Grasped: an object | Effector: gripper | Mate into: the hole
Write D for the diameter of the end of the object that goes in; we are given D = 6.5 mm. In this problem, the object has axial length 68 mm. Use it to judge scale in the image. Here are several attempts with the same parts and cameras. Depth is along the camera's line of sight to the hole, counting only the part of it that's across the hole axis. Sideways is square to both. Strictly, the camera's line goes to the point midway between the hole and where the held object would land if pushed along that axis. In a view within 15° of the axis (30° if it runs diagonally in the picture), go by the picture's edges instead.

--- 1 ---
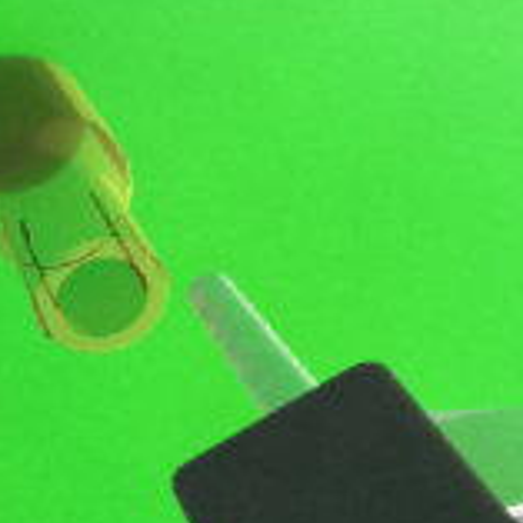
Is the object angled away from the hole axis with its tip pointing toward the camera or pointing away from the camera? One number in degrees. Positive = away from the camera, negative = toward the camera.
0.3
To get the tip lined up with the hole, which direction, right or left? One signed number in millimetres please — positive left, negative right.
11.7
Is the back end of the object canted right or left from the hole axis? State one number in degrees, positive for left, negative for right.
-1.6

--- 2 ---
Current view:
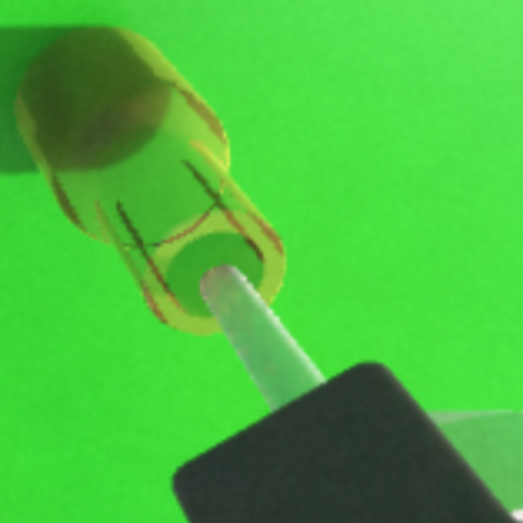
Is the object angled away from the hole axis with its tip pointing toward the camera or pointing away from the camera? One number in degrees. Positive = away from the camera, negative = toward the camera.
0.0
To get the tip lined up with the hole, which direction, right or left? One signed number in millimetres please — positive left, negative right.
0.0
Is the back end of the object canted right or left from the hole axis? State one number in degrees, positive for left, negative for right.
0.0

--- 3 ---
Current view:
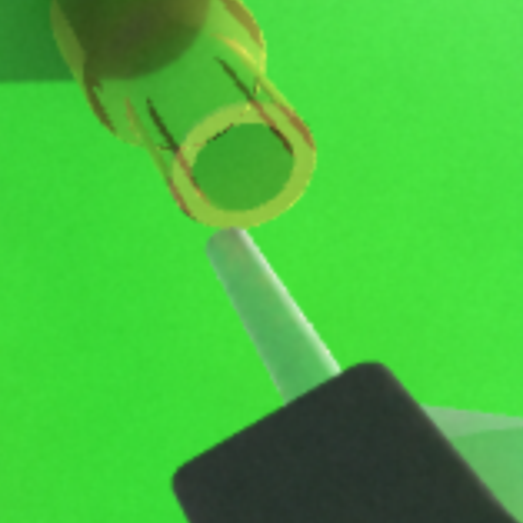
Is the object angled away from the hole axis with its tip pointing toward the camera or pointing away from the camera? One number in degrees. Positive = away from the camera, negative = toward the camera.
-4.0
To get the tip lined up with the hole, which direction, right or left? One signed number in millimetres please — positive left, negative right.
-6.2
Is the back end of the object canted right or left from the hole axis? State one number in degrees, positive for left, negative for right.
0.0
